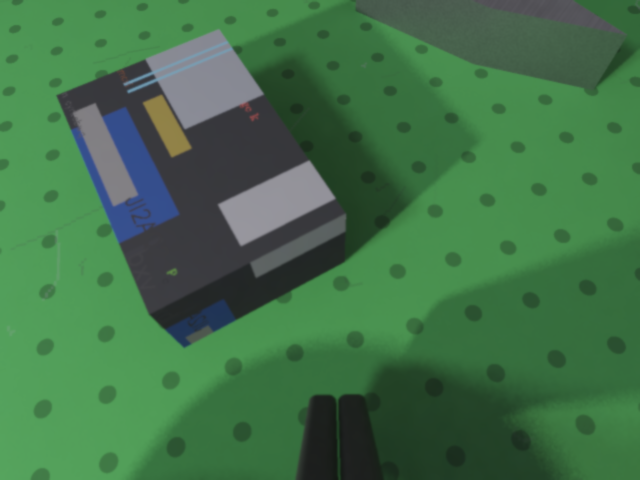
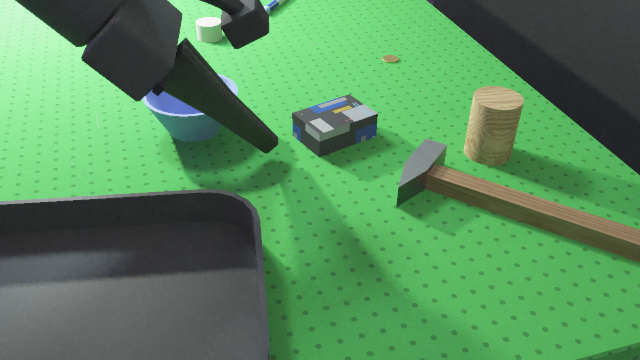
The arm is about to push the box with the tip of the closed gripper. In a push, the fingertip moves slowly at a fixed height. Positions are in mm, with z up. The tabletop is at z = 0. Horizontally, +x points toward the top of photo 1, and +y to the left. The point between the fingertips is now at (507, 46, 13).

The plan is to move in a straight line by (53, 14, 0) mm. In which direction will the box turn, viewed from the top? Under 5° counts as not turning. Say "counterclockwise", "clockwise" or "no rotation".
counterclockwise

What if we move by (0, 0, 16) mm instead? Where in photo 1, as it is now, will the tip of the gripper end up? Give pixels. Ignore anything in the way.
(338, 415)

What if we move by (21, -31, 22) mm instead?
(506, 288)
